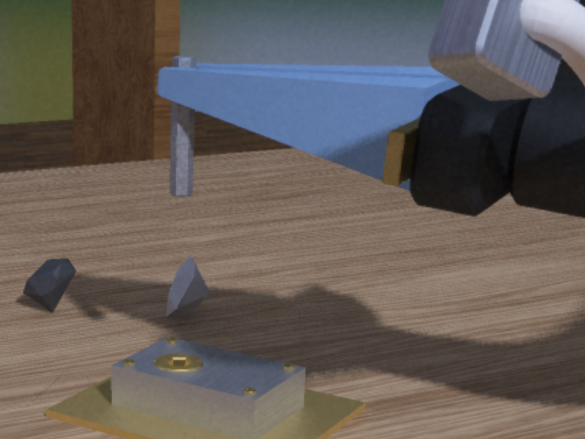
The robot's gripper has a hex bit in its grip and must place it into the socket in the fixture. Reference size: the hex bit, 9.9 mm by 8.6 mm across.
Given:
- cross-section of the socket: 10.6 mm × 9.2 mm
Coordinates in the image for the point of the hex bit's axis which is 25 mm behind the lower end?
(182, 136)

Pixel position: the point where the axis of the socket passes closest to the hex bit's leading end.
(181, 204)

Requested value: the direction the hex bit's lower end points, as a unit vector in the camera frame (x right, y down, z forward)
[-0.03, 0.93, 0.36]

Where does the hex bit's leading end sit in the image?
(181, 194)

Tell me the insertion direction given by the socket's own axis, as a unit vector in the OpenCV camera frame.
[-0.02, 0.93, 0.38]

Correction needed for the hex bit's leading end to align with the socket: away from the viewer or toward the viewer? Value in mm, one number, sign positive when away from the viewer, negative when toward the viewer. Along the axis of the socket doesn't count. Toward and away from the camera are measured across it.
-17

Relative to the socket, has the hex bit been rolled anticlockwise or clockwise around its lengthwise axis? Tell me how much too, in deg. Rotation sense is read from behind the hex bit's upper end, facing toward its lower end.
Can't tell exactly from this view: probably between 5° clockwise and 22° anticlockwise. A closer look or another angle would help.

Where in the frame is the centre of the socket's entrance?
(178, 361)

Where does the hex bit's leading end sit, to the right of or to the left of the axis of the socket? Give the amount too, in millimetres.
0 mm

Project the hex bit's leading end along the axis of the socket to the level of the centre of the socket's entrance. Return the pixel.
(178, 348)
